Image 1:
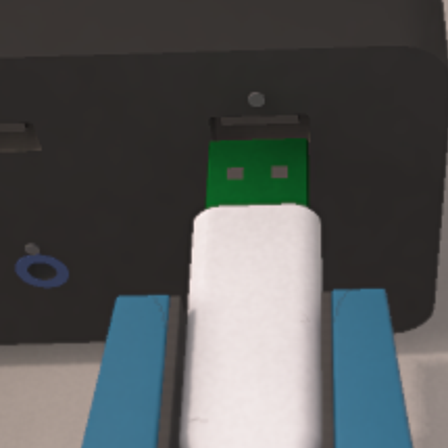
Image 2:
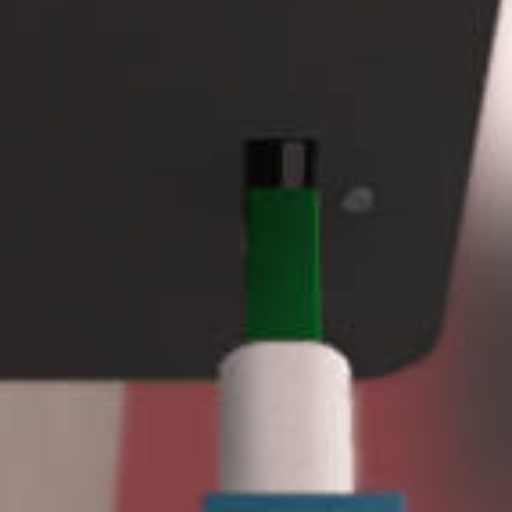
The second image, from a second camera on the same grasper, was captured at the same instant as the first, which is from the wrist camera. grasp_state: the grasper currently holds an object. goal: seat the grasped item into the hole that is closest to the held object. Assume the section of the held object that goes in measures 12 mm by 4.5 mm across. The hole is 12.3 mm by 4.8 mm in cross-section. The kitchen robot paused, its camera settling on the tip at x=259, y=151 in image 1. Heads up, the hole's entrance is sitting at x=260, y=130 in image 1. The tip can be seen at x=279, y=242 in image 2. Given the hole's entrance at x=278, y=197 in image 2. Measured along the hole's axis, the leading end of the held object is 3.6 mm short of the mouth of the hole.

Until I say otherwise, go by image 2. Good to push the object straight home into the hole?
Yes. It's lined up and straight, so push it straight in.
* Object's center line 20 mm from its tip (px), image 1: x=256, y=280
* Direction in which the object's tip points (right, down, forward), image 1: [-0.02, -0.84, 0.55]
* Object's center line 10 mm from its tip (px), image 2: x=281, y=372
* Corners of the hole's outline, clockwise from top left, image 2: x=242, y=137, x=318, y=138, x=311, y=251, x=241, y=251
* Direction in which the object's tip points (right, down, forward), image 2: [-0.02, -0.88, 0.47]
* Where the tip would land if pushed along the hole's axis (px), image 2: x=278, y=197
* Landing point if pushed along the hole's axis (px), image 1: x=260, y=130
